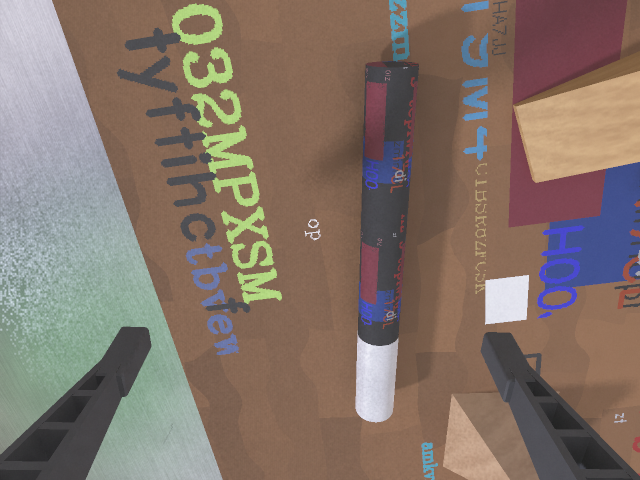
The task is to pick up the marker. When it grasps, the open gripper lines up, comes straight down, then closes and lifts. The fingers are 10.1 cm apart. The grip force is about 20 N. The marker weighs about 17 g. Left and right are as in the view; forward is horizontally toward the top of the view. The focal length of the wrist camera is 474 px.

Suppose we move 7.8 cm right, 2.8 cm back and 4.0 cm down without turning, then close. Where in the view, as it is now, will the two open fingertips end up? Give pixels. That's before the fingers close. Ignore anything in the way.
(386, 329) and (633, 333)

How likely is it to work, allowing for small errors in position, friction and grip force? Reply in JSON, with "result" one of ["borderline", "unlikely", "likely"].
{"result": "unlikely"}
